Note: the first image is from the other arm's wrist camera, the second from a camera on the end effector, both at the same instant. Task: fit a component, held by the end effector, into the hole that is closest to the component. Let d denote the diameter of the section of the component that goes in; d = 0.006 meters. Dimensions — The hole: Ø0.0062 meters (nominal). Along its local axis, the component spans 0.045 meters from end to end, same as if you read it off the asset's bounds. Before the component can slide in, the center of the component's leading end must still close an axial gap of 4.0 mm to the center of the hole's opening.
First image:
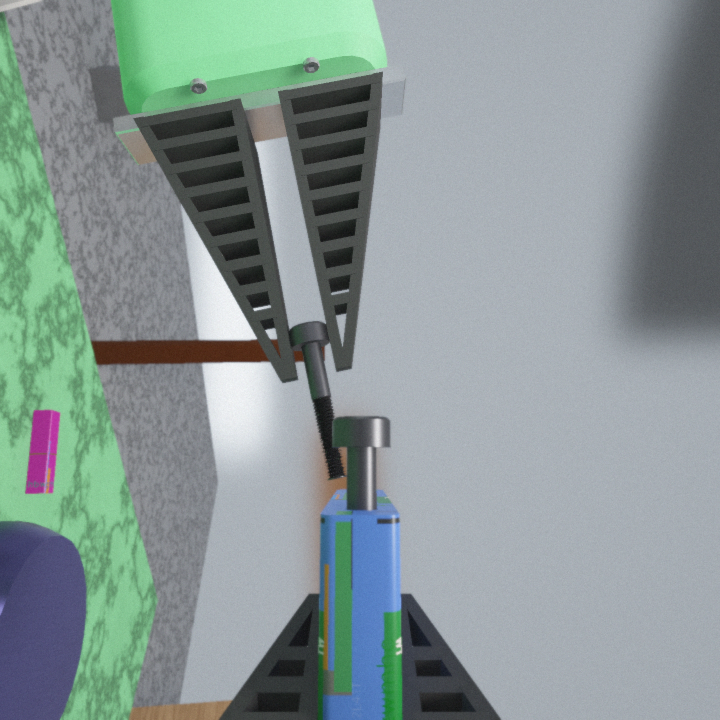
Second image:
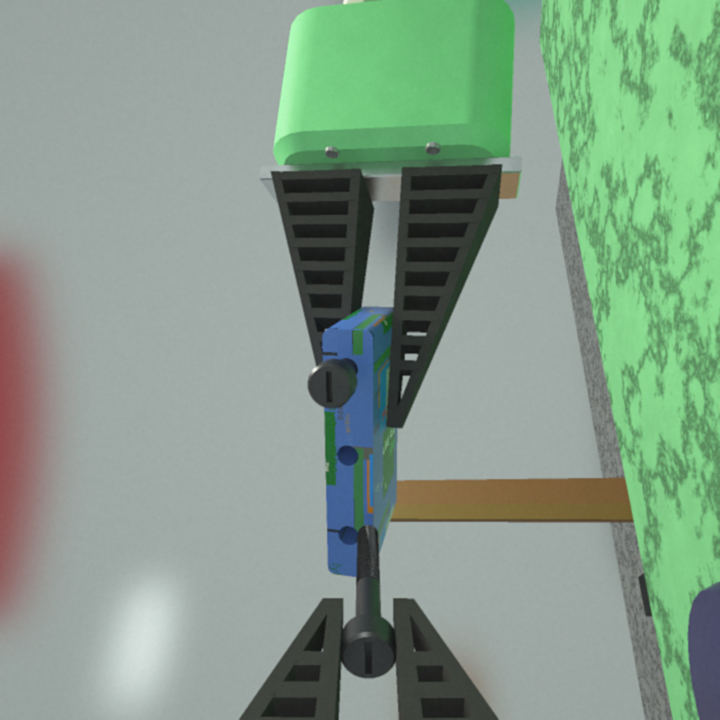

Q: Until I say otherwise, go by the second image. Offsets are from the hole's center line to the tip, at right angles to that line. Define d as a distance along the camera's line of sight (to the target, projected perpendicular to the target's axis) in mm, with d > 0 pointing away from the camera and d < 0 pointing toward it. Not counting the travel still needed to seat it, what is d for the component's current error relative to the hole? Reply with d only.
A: -5.9
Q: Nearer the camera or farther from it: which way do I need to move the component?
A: Farther from it.
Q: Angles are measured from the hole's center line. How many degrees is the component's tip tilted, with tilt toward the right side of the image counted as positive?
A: -12°
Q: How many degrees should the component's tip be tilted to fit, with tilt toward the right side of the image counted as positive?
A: 12°
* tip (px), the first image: (337, 478)
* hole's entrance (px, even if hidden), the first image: (361, 492)
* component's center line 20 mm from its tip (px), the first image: (323, 408)
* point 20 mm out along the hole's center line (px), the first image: (361, 421)
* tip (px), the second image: (367, 533)
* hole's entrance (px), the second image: (348, 535)
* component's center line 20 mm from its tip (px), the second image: (368, 579)
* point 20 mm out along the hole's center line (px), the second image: (330, 577)
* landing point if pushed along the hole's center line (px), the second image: (370, 526)
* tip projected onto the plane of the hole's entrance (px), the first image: (337, 493)
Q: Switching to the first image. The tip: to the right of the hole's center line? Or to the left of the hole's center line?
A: left
